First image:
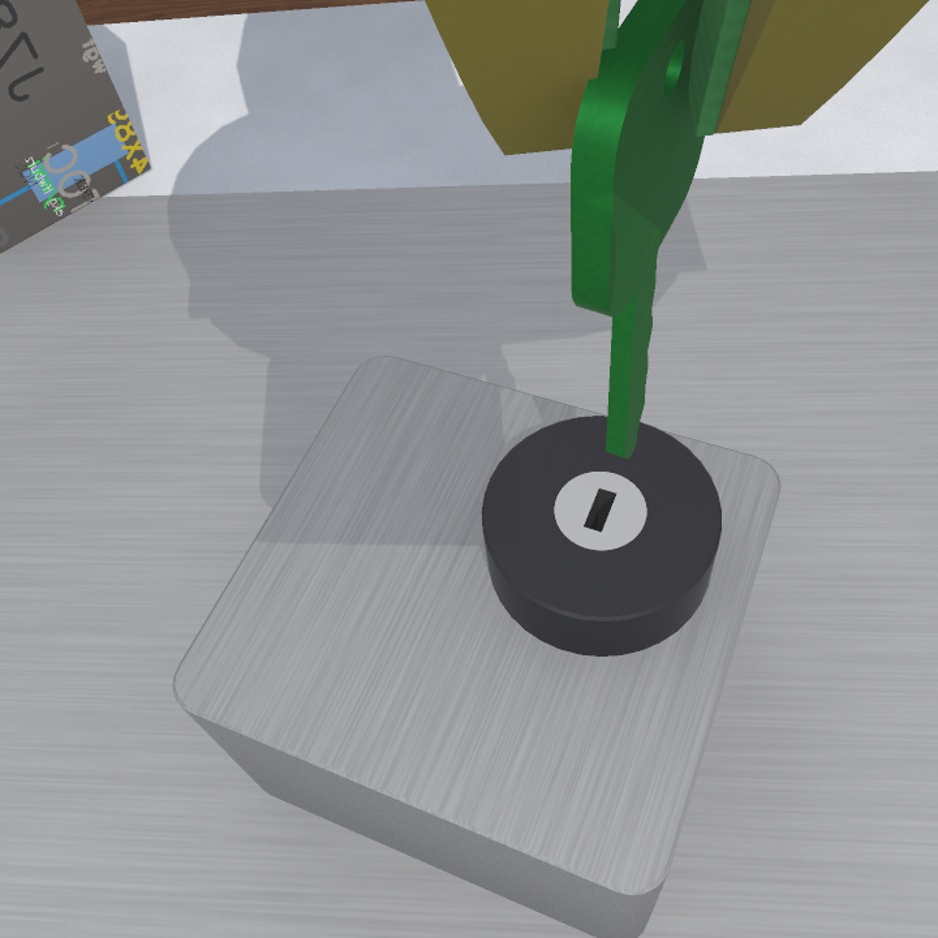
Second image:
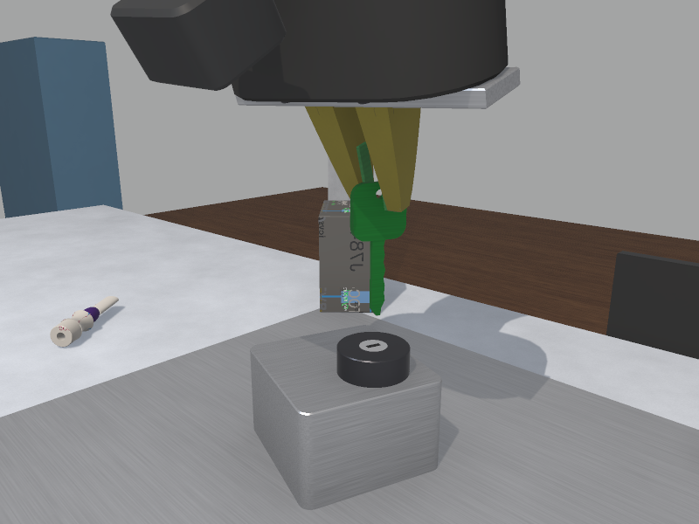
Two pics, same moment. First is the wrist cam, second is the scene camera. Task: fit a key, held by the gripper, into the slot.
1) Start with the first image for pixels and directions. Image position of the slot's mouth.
(600, 510)
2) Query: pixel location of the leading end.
(623, 449)
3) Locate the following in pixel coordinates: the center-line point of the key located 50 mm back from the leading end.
(653, 70)
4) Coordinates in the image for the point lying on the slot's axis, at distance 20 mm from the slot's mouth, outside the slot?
(604, 420)
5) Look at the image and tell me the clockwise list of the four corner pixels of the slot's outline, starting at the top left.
(599, 488), (616, 493), (601, 532), (583, 526)
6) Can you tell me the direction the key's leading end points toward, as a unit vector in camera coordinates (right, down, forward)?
[0.09, 0.55, 0.83]
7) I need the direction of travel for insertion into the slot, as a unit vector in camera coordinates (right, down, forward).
[0.09, 0.55, 0.83]
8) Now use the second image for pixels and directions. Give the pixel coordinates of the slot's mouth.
(373, 345)
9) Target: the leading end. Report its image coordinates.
(377, 314)
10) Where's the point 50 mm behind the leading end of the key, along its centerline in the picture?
(378, 194)
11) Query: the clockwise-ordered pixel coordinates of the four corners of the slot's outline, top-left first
(365, 345), (378, 343), (381, 345), (368, 348)
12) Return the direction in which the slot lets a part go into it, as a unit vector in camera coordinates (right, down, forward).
[0.00, 0.96, 0.27]
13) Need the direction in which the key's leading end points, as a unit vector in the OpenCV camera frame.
[0.00, 0.96, 0.27]
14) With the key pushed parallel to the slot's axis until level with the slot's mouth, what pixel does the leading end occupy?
(376, 347)
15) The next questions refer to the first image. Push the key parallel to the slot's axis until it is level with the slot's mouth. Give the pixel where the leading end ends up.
(618, 513)
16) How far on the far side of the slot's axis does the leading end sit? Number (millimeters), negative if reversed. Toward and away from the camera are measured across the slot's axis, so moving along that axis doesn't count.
-0.4
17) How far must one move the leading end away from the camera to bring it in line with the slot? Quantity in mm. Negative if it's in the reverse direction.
0.4
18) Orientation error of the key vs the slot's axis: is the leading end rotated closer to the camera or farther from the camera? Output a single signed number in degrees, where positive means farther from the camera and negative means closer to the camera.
0
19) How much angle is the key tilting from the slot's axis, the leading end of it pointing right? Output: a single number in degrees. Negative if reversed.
0
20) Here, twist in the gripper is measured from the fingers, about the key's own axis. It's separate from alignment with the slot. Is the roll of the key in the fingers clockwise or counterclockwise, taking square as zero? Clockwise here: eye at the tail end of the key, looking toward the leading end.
Clockwise
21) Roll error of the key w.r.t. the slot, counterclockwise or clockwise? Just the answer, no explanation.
Clockwise
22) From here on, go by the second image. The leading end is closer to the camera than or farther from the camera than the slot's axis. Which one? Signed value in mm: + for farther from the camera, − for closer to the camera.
-2.0
